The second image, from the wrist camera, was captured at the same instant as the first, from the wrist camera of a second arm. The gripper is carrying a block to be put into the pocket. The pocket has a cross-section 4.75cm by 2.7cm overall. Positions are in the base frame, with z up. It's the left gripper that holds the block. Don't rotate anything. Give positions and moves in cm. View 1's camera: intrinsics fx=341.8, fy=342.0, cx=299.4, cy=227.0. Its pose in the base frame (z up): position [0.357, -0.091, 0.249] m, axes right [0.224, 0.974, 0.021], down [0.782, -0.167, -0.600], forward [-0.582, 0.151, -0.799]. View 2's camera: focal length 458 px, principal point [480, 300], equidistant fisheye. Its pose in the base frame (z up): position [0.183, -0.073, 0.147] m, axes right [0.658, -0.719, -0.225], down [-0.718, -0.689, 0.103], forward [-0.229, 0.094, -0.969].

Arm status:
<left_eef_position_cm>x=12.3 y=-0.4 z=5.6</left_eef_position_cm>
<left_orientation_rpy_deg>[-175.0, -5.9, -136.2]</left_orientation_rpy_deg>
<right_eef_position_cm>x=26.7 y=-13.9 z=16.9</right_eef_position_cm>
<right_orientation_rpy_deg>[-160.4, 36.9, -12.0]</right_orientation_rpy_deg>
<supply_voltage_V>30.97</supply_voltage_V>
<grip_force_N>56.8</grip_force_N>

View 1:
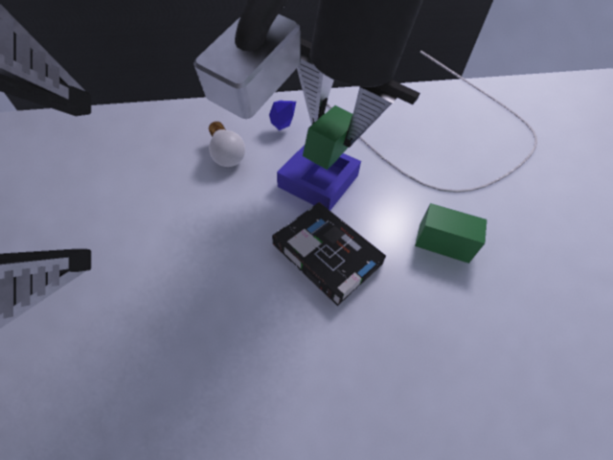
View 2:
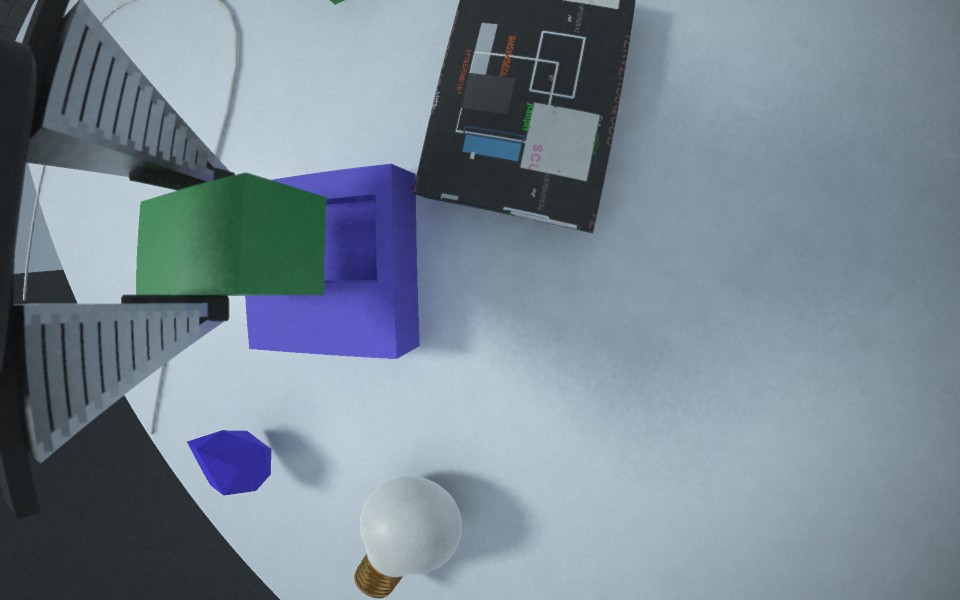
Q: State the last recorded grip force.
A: 56.8 N

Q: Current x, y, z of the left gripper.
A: x=12.3 y=-0.4 z=5.6

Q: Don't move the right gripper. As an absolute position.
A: x=26.7 y=-13.9 z=16.9
